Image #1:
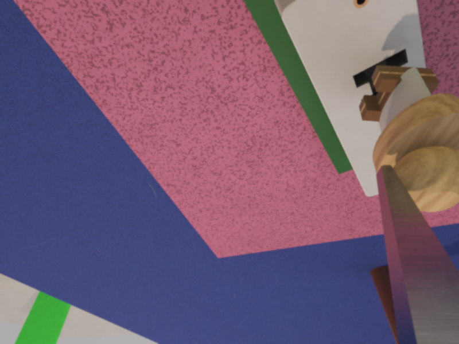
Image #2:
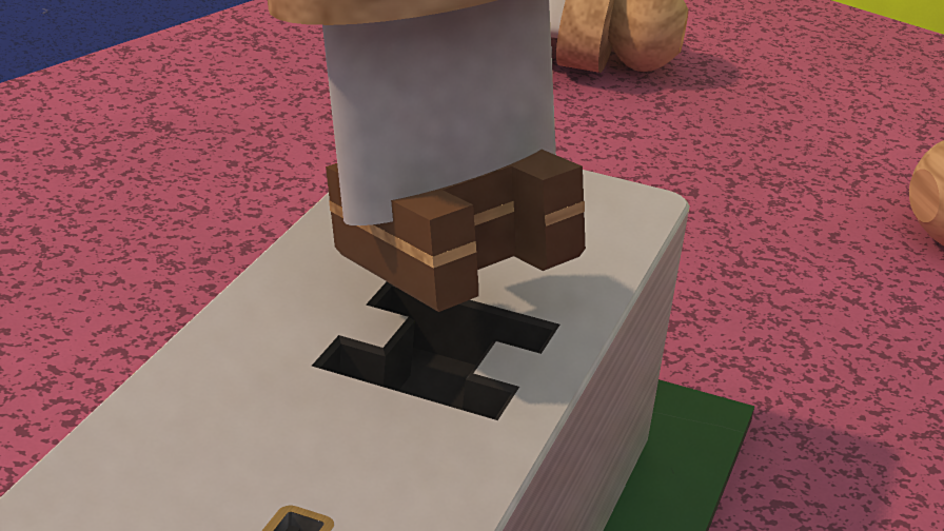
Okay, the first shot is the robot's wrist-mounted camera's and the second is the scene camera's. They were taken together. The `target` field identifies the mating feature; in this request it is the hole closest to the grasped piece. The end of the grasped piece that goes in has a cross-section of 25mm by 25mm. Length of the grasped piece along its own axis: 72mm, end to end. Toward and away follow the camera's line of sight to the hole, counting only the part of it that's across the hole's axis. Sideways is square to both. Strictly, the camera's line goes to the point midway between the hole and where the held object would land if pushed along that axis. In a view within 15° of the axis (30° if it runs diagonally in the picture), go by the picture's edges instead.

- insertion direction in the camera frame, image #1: [0.00, -0.73, 0.69]
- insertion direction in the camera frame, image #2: [-0.09, 0.87, 0.49]
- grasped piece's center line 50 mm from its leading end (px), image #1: (419, 157)
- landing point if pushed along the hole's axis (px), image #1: (382, 76)
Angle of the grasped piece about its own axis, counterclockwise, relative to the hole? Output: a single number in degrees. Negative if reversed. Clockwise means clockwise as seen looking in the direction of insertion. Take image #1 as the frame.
-33
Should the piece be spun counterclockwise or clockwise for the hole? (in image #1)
Counterclockwise
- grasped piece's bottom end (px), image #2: (459, 255)
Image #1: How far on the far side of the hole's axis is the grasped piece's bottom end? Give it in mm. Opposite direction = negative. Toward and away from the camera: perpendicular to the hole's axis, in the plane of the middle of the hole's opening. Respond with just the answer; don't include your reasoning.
-3.8
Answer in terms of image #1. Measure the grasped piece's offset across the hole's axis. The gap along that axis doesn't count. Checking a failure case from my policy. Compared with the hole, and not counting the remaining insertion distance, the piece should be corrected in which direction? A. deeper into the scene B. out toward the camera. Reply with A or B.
A
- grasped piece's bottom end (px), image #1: (391, 87)
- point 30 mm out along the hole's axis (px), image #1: (407, 111)
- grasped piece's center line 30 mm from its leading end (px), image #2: (443, 49)
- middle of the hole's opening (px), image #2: (440, 344)
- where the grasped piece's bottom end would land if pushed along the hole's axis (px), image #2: (451, 331)
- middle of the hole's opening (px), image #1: (383, 82)
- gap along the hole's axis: 12.4 mm
